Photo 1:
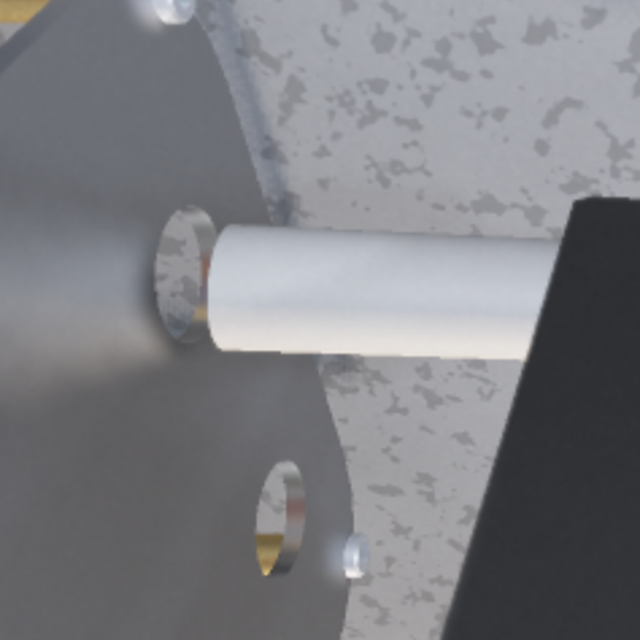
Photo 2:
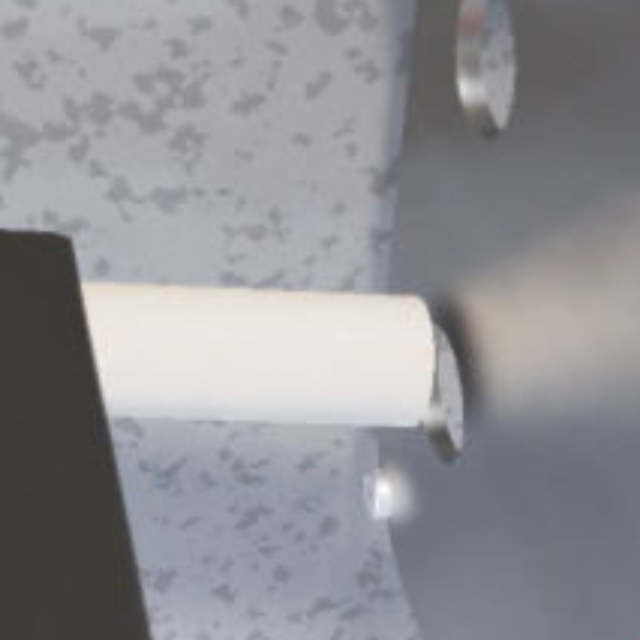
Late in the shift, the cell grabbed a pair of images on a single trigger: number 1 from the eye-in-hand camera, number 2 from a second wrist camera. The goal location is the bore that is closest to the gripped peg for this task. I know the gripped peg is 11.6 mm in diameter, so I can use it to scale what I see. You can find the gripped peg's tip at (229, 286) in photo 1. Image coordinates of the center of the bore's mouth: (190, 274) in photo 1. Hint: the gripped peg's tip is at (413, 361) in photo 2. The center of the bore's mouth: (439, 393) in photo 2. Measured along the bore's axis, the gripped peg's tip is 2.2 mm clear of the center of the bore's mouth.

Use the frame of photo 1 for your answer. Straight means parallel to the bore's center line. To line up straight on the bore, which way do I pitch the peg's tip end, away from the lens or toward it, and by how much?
Away from the lens, 7°
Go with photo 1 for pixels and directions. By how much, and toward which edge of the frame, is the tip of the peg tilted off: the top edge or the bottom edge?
2° toward the top edge
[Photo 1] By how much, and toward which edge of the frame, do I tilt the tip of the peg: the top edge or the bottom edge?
2° toward the bottom edge
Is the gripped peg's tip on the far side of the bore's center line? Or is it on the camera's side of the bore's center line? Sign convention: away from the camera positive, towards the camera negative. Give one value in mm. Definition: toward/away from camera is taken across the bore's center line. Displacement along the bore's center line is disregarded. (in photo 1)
+3
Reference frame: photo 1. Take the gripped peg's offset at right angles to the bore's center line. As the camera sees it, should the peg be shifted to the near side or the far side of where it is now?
the near side
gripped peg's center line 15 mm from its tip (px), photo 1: (396, 293)
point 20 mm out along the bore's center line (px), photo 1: (411, 274)
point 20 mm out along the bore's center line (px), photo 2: (219, 415)
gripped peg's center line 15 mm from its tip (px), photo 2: (247, 354)
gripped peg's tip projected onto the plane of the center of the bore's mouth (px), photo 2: (436, 358)
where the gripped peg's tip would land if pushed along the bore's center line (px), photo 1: (205, 286)
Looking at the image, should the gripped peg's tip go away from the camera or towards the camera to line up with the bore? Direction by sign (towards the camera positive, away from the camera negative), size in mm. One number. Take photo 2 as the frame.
-1
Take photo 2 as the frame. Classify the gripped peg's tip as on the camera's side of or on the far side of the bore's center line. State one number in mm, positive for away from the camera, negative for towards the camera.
-1
